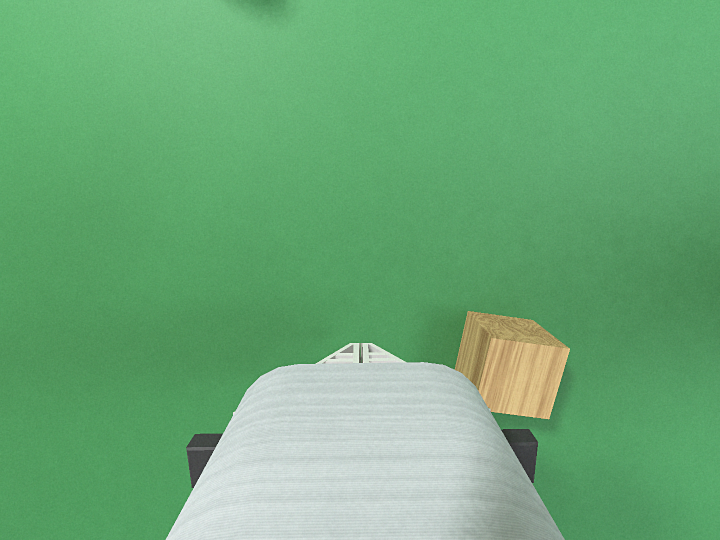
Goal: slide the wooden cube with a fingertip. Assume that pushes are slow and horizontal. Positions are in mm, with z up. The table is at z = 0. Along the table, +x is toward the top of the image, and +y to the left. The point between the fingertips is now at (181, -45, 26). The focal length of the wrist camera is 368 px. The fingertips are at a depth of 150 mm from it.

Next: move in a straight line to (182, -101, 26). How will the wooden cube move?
It slides, and turns clockwise by about 15° (seen from above).
